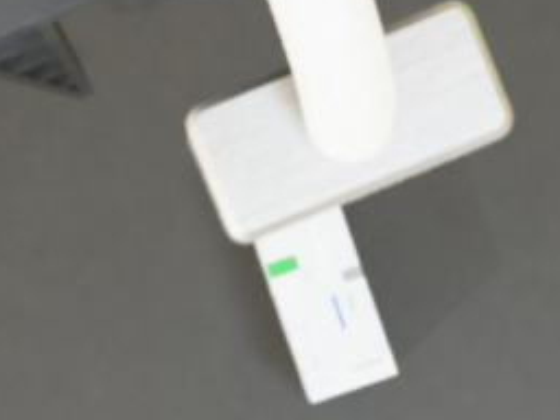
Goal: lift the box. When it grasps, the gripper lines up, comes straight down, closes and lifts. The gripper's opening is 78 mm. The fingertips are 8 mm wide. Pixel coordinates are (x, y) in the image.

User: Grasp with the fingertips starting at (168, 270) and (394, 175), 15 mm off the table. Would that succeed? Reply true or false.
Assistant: true
